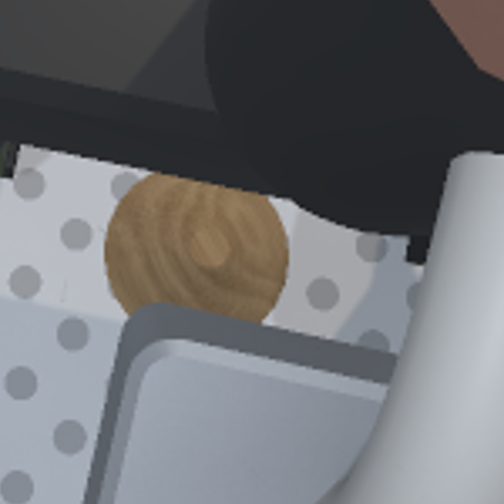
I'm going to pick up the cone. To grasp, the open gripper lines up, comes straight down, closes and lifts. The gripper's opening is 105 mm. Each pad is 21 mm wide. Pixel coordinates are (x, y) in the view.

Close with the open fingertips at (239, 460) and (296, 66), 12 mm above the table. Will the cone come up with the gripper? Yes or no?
No
